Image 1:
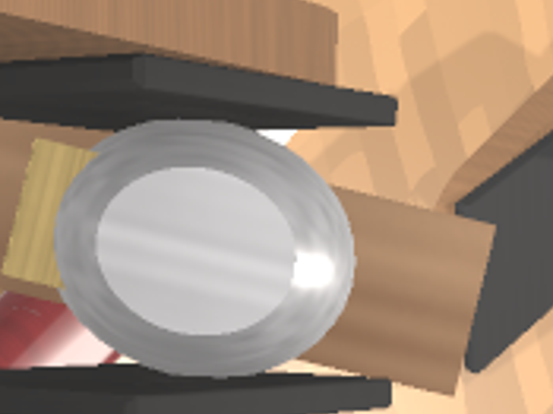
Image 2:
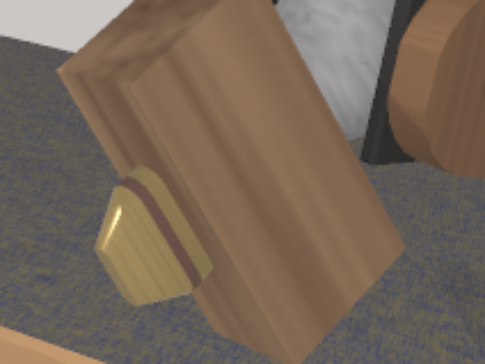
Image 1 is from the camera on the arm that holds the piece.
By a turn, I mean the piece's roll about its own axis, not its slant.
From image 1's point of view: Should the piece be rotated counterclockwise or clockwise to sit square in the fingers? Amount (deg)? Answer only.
Counterclockwise, 13°
